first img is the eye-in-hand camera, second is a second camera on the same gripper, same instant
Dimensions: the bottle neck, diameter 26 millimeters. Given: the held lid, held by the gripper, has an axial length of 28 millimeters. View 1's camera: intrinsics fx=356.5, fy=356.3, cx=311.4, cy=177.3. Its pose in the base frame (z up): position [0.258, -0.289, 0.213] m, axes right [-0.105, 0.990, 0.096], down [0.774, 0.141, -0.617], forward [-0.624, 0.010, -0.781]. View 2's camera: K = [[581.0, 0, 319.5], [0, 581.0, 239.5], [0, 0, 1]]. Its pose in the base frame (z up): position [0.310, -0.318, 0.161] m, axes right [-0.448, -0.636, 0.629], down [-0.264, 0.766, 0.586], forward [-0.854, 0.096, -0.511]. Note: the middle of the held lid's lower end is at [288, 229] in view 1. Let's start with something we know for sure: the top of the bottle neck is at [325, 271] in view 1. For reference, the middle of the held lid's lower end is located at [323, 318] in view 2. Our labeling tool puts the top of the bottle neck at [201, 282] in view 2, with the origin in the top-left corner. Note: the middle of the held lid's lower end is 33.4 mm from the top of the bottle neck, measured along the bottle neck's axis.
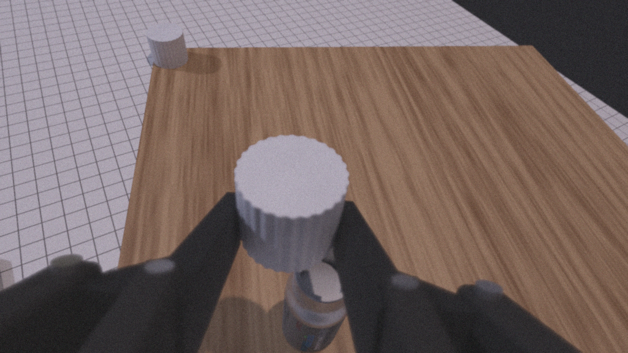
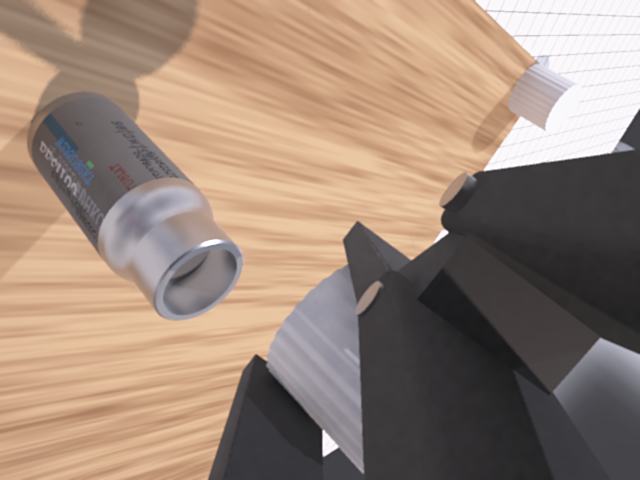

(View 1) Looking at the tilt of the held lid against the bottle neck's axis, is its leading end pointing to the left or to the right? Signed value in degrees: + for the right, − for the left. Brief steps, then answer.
Leading end at [288, 229]
20 mm back along its center line: [291, 191]
If it were straight, that would be at [291, 195]
The difference has a component of 1.2 px to the left
At about 3.36 px/mm, that's 1.2 / 3.36 = 0.4 mm
Its rear end leans asin(0.4 / 20) = 1° that way, so its leading end points to the right
Answer: +1
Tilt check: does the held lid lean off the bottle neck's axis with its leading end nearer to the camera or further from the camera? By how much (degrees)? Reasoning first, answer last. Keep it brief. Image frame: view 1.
Leading end at [288, 229]
20 mm back along its center line: [291, 191]
If it were straight, that would be at [291, 195]
The difference has a component of 4.6 px further from the camera
At about 2.75 px/mm, that's 4.6 / 2.75 = 1.7 mm
Its rear end leans asin(1.7 / 20) = 5° that way, so its leading end points nearer to the camera
Answer: Nearer, 5 degrees
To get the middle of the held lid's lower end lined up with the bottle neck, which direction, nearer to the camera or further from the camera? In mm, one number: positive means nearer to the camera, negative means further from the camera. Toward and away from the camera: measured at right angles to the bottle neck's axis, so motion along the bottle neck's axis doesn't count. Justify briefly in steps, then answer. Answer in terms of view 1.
View 1: leading end at [288, 229], bottle neck at [325, 271]
View 2: leading end at [323, 318], bottle neck at [201, 282]
Let g be the gap along the axis, d the offset away from view 1's camera, and s the offset to the right in view 1
s ≈ -16.6 mm
In view 1 it looks 9.1 mm out along the axis: 0.42 g + 0.9 d + 0.12 s = 9.1
In view 2 it looks 22.7 mm out along the axis: 0.81 g + 0.56 d + 0.16 s = 22.7
Solving: g = 33.6 mm, d = -3.4 mm
Answer: -3.4
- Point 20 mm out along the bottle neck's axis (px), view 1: [332, 249]
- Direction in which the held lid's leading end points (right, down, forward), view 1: [-0.09, 0.68, 0.73]
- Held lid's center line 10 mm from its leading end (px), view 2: [356, 349]
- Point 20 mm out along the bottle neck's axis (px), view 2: [246, 335]
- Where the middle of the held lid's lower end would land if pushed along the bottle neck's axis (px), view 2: [238, 229]
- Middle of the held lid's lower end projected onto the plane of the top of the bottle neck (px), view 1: [284, 270]
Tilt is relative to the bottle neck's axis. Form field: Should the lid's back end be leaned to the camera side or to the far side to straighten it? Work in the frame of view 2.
The back end should be leaned 4° to the camera side.
